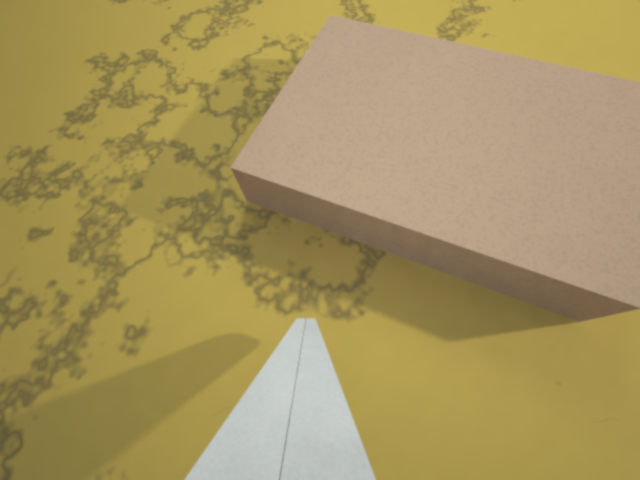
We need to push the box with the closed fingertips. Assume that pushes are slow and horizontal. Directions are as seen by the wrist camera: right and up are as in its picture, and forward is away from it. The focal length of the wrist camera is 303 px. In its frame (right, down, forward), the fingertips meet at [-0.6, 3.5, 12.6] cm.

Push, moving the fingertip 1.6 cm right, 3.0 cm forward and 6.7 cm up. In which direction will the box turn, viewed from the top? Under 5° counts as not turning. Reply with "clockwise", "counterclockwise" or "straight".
clockwise
